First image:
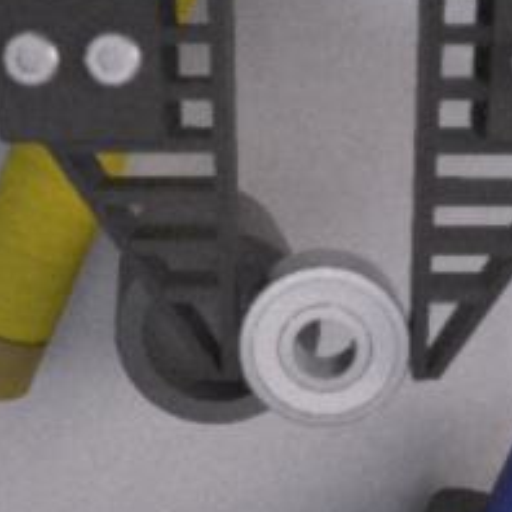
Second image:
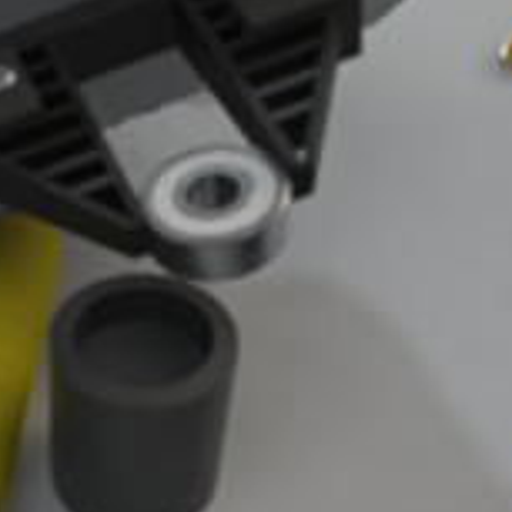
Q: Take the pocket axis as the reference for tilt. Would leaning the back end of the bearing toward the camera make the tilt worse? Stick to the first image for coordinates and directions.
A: Yes

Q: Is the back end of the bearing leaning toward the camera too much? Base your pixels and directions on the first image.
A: Yes

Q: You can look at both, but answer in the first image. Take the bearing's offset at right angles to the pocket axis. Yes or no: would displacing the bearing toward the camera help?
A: No

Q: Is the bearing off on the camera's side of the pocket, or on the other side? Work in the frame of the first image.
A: the camera's side

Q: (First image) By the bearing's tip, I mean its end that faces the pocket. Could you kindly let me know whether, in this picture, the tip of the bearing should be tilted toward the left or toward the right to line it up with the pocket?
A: The tip should be tilted toward the left.

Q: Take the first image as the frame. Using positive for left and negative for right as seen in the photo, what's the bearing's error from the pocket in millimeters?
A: -12.8 mm

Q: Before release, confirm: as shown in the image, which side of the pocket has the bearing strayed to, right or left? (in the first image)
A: Right

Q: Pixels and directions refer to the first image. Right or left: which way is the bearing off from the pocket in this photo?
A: It's off to the right.
